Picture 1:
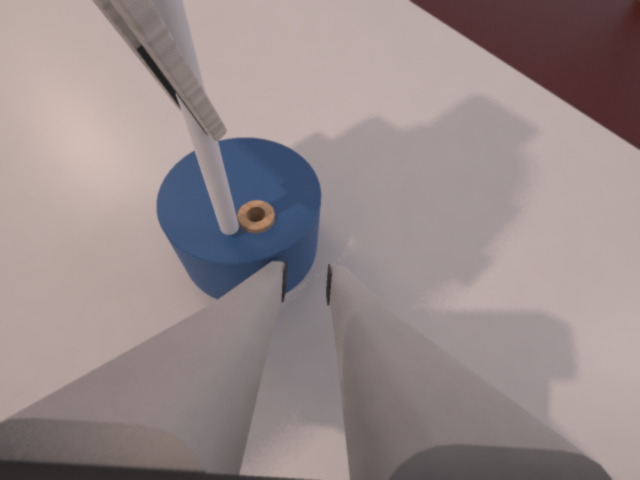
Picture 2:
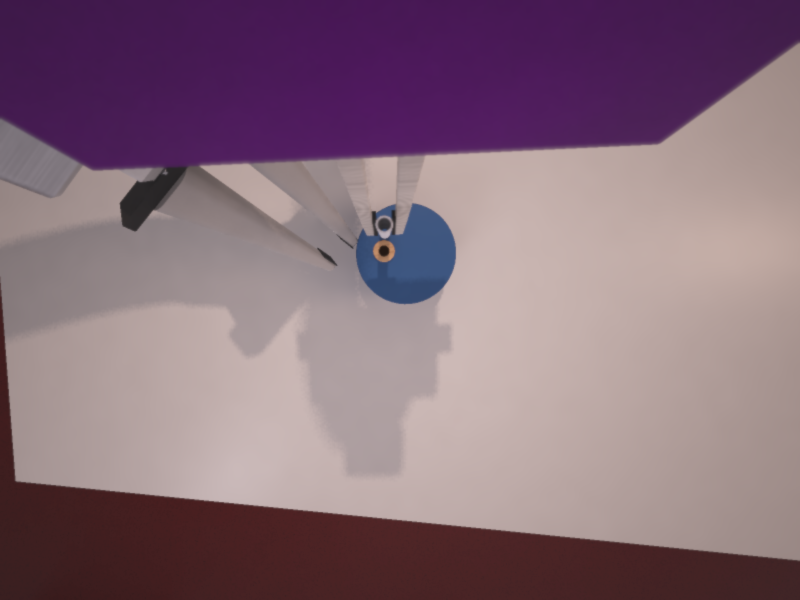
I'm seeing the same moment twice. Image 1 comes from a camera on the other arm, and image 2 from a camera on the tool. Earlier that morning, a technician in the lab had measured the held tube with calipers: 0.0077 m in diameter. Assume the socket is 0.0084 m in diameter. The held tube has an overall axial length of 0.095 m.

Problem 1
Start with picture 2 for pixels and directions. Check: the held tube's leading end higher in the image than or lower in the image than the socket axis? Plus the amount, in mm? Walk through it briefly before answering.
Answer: Tip at [384, 233], socket at [384, 251]
Gap along the axis ≈ 1.4 mm
Pushed straight in, it lands at [384, 233]
Its miss has a component of 17.9 px toward the top of the picture
Scale that way ≈ 1.37 px/mm
Offset = 17.9 / 1.37 = 13.1 mm
Final answer: Higher, 13.1 mm
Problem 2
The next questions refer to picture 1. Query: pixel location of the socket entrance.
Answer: [255, 214]
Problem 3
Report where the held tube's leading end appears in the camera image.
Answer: [229, 227]
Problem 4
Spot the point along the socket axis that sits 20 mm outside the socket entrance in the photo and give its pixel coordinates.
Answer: [250, 184]
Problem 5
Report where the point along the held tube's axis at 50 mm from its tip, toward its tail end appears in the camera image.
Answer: [203, 135]
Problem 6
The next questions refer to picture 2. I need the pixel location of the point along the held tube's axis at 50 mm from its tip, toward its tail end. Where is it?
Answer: [384, 229]
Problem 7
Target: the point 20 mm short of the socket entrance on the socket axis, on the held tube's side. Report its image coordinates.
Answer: [383, 251]
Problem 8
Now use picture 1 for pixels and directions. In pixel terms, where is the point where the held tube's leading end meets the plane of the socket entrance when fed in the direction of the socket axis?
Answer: [230, 229]
